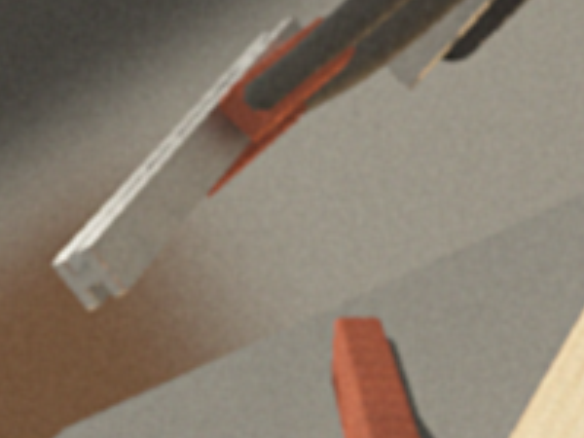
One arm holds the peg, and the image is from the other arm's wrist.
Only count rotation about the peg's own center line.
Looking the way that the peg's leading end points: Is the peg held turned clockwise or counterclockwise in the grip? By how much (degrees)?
counterclockwise, 17.5°
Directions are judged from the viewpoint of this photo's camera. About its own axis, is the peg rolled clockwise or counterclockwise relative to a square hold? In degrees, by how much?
clockwise, 17.5°
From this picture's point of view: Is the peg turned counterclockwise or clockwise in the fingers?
clockwise
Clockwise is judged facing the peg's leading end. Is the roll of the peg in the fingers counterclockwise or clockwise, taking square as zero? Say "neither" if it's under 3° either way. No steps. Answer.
clockwise
